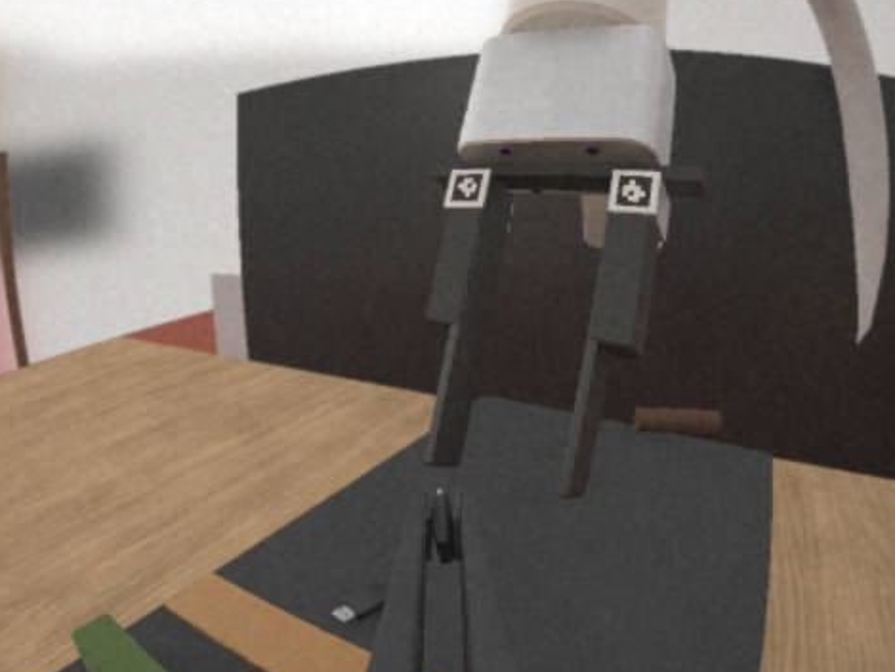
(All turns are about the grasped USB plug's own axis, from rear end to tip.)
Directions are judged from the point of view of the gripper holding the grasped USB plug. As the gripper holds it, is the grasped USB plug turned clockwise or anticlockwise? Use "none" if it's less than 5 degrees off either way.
anticlockwise
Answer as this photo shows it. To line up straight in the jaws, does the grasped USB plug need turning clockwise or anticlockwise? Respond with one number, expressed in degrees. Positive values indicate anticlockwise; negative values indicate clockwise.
-12
